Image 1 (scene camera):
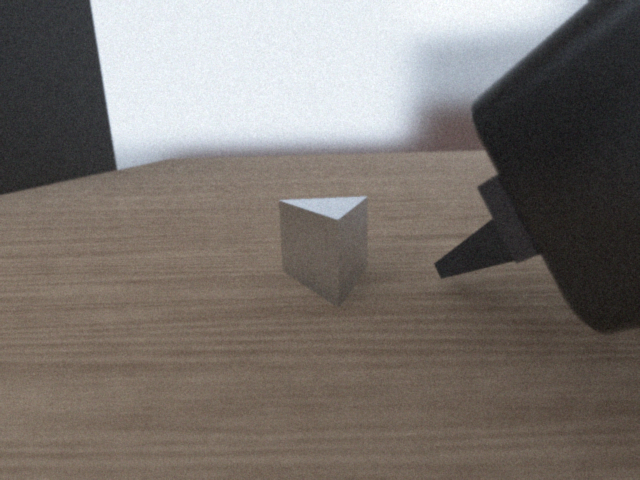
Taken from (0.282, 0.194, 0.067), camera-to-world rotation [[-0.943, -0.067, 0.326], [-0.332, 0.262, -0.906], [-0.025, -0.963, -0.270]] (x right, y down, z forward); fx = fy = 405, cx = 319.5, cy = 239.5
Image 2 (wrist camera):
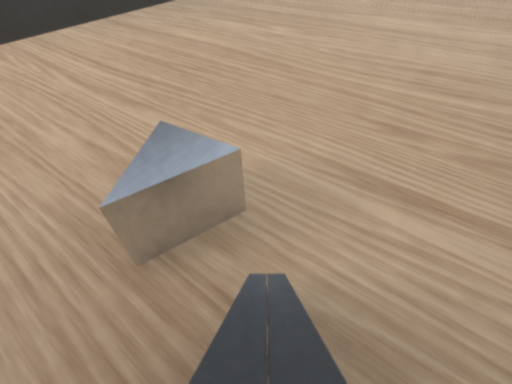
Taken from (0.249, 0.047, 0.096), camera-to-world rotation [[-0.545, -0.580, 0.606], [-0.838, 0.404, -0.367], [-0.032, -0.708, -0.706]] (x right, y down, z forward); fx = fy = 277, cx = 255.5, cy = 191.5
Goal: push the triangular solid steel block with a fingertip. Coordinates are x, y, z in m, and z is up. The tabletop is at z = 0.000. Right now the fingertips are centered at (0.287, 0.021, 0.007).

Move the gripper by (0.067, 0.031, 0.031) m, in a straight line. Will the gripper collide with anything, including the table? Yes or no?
Yes

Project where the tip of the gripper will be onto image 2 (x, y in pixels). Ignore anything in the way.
(94, 145)

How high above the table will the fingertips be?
0.038 m
